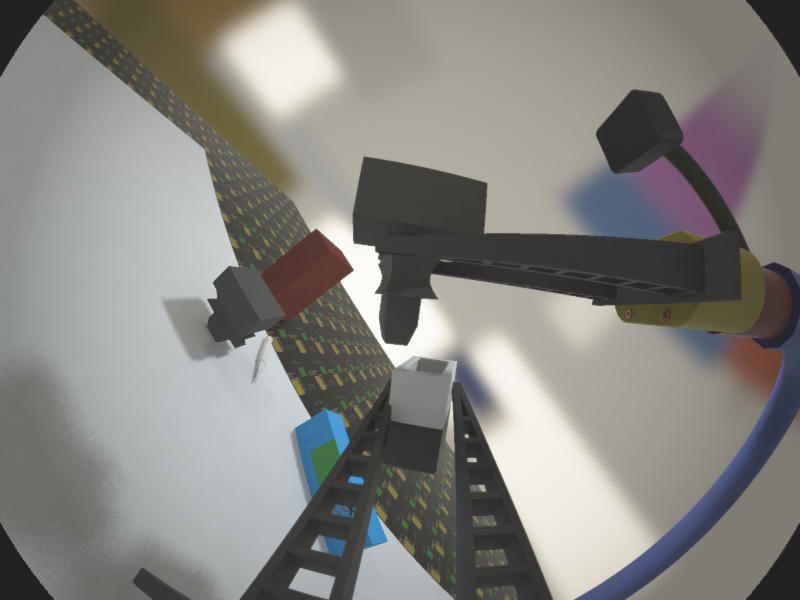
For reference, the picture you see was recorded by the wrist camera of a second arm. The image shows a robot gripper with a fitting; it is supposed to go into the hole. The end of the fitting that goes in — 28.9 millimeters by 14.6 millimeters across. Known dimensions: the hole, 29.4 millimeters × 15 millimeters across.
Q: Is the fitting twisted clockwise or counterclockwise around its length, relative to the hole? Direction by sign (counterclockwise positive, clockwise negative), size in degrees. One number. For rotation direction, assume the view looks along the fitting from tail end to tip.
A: 24
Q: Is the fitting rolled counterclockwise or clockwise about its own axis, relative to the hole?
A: counterclockwise
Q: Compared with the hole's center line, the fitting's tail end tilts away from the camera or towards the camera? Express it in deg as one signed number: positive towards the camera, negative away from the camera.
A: 0
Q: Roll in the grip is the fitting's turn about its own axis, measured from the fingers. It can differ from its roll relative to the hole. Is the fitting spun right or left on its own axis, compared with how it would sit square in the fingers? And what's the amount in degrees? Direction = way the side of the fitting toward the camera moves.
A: right, 24°
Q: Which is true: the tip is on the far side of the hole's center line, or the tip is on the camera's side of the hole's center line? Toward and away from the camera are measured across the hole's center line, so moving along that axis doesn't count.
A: far side
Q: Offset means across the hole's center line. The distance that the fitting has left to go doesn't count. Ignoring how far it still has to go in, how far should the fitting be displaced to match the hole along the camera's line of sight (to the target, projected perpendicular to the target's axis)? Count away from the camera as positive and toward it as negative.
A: -3.4 mm
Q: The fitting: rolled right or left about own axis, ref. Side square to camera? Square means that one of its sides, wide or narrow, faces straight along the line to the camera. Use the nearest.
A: right
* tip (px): (393, 341)
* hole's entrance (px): (428, 364)
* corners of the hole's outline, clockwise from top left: (405, 368), (419, 357), (448, 361), (441, 373)
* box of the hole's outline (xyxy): [405, 357, 448, 373]
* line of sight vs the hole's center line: 79°
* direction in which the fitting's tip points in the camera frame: [-0.13, 0.99, -0.01]
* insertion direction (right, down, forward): [-0.10, 0.99, -0.02]
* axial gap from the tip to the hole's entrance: 8.6 mm
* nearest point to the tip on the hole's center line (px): (431, 346)
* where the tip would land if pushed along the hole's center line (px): (391, 359)
